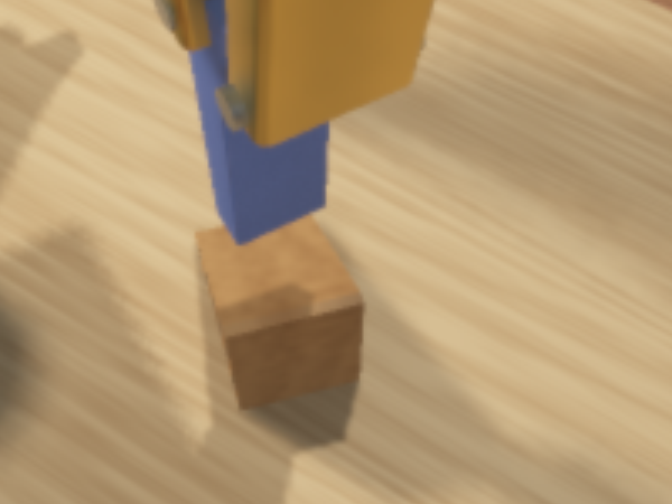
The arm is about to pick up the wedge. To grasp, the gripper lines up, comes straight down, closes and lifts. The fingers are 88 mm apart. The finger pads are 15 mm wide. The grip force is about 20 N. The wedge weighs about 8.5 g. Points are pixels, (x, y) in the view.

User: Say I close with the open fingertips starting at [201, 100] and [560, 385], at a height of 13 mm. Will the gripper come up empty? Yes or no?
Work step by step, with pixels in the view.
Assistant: Way in: clear.
The fingers overlap it by 2 mm from their tips.
They meet a corner or a slope.
That's too steep for friction to hold.
Answer: Yes
